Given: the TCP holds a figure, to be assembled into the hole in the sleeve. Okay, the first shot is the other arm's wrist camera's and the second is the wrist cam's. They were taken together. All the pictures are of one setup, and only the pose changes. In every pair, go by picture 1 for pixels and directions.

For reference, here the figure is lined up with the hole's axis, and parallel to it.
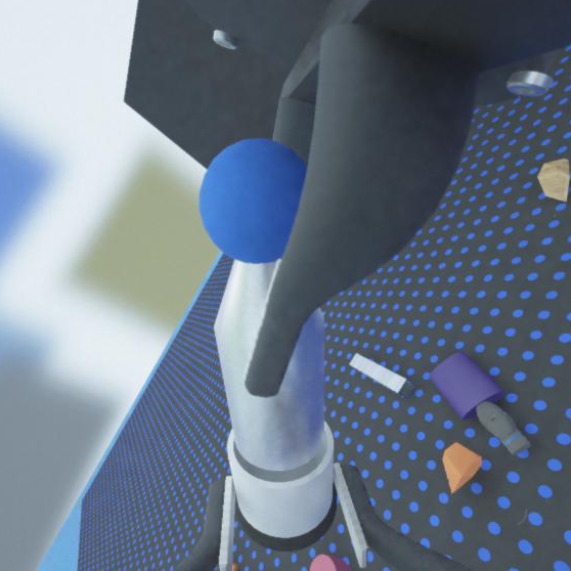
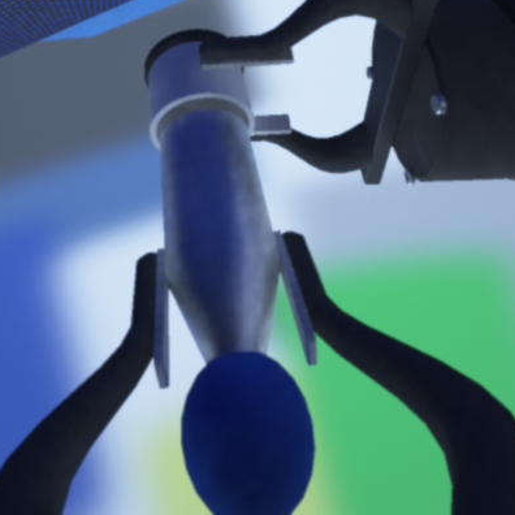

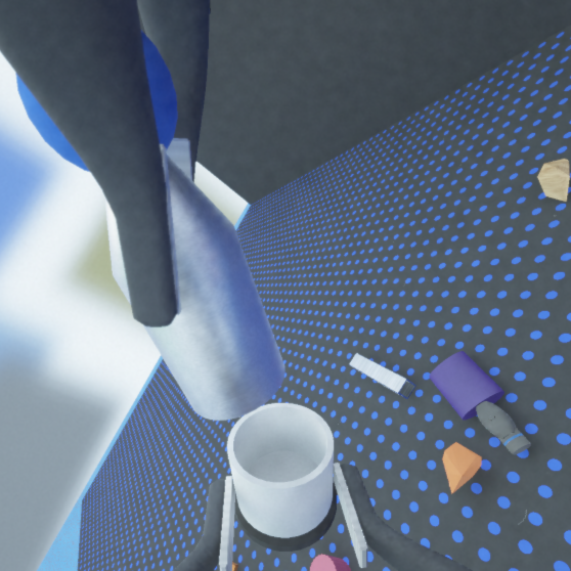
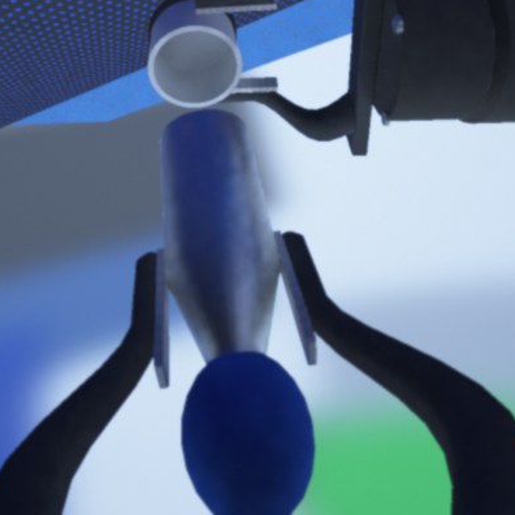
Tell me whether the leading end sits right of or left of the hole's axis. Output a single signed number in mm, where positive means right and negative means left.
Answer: -9.8
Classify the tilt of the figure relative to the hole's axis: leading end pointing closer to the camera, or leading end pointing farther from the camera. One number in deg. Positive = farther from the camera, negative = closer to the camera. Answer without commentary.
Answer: 1
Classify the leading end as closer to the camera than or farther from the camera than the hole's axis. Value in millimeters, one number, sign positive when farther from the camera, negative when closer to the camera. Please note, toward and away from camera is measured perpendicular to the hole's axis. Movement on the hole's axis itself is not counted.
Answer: 0.0
